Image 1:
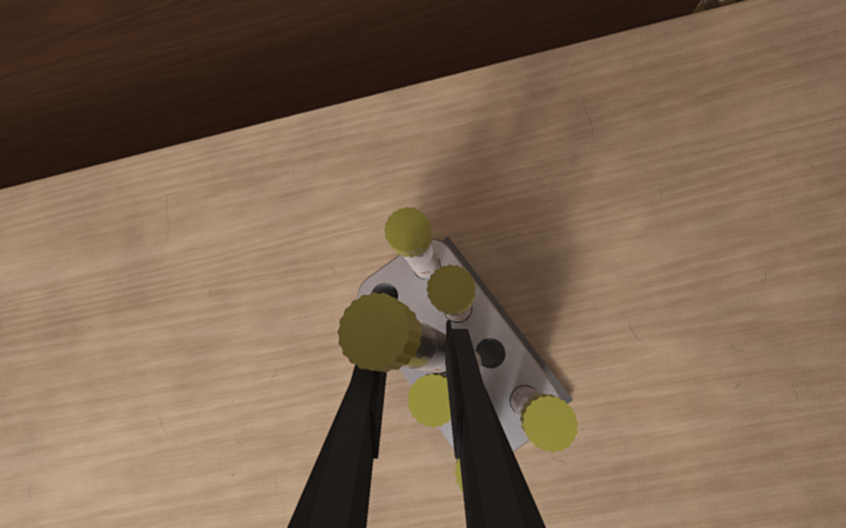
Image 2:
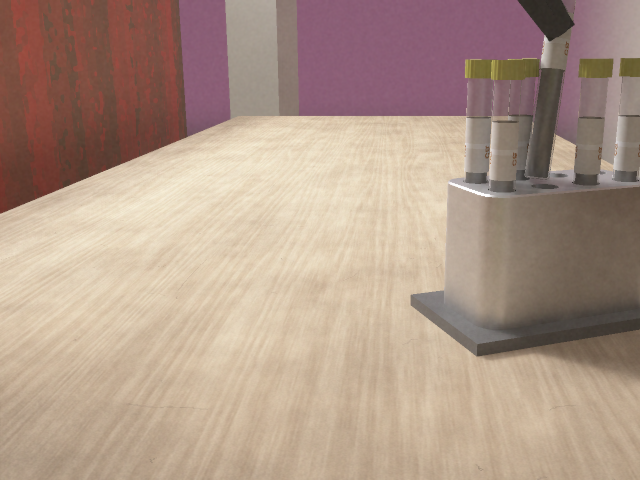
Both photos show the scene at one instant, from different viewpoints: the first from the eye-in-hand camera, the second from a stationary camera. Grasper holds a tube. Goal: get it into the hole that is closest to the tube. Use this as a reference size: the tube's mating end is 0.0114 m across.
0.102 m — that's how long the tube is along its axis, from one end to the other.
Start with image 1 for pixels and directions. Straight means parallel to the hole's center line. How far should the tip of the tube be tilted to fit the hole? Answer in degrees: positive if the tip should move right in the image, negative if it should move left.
-9°
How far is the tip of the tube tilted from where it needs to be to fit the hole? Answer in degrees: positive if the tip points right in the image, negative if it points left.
+9°
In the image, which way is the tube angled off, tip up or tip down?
Tip down
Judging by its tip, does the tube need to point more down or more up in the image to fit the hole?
up
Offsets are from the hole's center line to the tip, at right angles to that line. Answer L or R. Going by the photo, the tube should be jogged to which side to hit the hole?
R
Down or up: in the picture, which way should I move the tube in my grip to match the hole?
up
